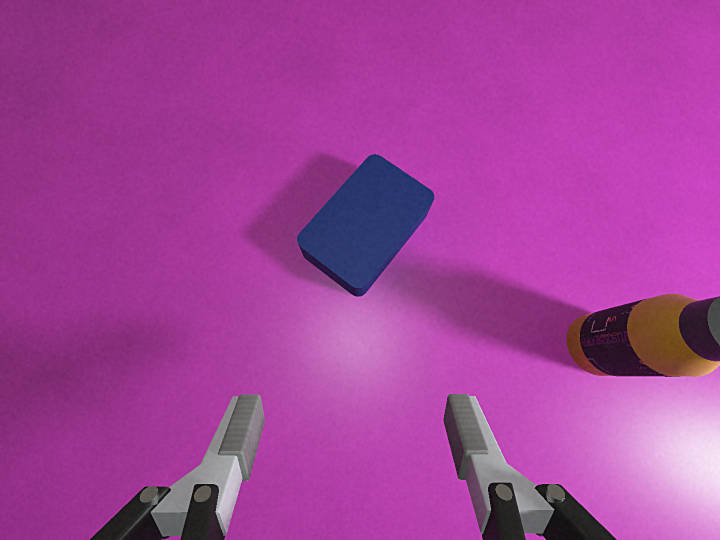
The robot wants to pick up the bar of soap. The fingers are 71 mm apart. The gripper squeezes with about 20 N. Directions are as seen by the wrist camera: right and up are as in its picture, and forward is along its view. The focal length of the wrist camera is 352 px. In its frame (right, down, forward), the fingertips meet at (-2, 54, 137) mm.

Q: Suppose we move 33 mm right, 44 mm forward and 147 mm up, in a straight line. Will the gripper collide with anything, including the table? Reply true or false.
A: false
